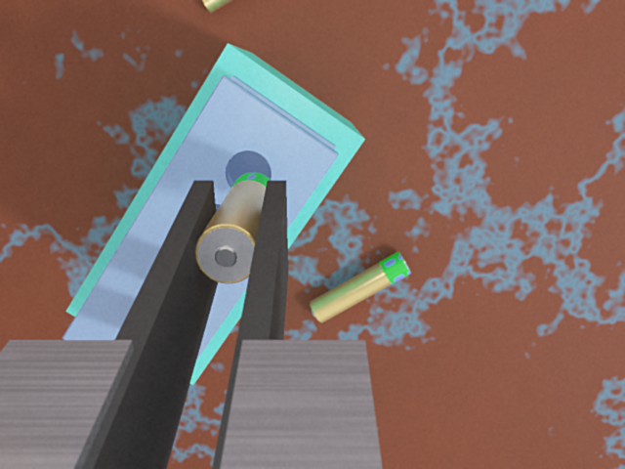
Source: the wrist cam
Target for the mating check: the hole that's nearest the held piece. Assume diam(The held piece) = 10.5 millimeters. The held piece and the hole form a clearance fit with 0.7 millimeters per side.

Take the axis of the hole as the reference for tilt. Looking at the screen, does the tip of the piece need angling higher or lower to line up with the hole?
Lower
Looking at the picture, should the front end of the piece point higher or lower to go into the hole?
lower
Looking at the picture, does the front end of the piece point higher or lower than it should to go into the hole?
higher
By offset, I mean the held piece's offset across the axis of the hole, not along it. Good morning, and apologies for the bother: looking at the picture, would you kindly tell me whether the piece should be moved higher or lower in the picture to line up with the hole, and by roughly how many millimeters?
Higher, by 3.1 mm
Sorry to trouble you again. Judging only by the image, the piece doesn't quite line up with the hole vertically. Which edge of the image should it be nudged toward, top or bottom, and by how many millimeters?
Top, 3.1 mm
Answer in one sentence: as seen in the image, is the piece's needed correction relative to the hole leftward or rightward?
Its needed correction is leftward.
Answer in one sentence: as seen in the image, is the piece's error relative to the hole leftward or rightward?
Its error is rightward.
